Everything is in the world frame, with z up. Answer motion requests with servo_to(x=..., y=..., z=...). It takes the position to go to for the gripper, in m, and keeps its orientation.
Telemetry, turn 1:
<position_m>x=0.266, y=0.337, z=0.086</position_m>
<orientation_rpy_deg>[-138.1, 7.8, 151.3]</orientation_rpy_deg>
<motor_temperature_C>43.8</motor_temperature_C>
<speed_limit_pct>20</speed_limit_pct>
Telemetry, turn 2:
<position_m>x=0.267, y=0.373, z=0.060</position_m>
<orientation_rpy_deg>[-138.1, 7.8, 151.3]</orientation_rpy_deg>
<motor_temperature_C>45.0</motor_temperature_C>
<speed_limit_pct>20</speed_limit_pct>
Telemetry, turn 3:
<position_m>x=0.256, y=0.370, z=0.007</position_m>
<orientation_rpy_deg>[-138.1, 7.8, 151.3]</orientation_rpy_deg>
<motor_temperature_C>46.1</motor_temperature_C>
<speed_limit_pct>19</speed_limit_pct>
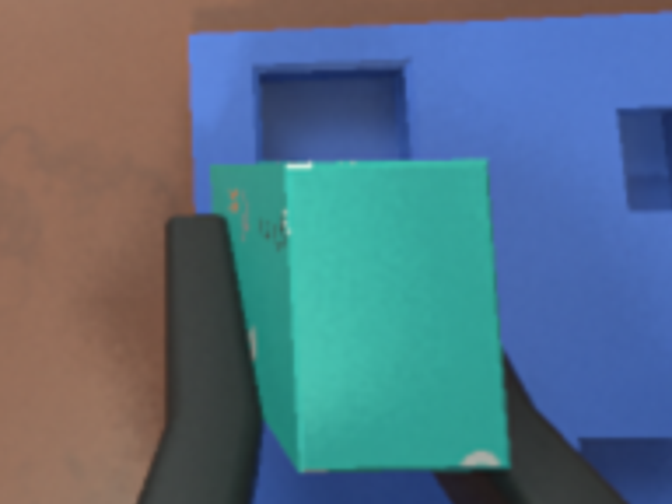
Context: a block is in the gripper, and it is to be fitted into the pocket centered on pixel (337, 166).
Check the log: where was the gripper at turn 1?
x=0.266, y=0.337, z=0.086
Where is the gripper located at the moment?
x=0.256, y=0.370, z=0.007
